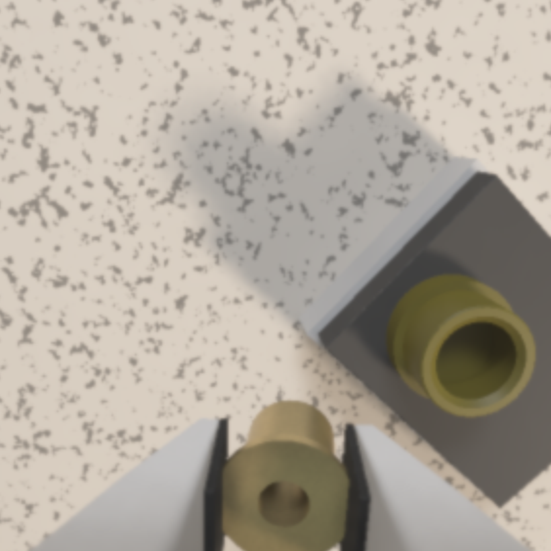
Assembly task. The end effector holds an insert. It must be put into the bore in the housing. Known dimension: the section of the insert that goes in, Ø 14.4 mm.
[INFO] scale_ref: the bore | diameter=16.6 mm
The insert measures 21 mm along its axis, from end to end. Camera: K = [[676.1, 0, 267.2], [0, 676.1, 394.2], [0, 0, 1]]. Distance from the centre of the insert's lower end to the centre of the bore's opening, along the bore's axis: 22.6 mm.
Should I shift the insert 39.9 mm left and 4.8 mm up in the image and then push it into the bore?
No. That move goes the wrong way. Tilt the insert's back end 8.8° right, pivoting on its leading end. Shift the insert 39.9 mm right and 4.8 mm up in the image. Then guide it straight in.
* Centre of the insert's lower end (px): (291, 440)
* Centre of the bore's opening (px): (478, 363)
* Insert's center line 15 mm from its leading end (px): (286, 483)
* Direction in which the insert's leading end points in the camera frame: [0.08, -0.36, 0.93]
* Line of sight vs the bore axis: 28.3°
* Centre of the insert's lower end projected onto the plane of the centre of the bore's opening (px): (279, 391)
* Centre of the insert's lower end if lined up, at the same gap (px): (527, 406)
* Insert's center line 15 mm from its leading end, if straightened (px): (302, 483)
